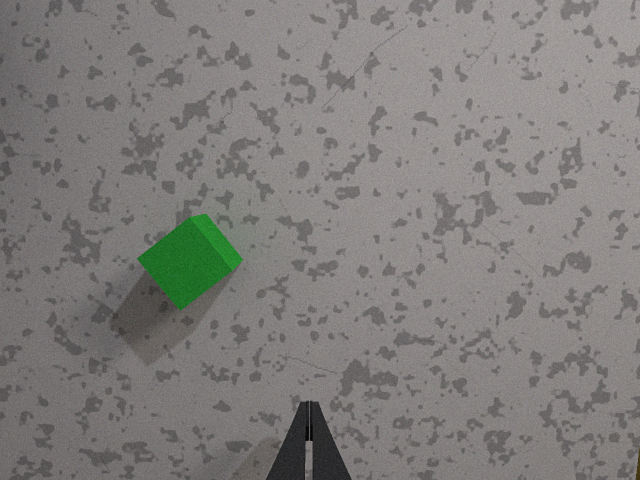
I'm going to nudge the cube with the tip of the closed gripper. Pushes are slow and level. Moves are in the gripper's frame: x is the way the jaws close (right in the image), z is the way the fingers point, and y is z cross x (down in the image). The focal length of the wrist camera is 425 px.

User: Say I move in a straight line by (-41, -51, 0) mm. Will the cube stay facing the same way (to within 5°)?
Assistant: Yes

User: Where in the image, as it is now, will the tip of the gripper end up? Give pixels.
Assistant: (202, 279)
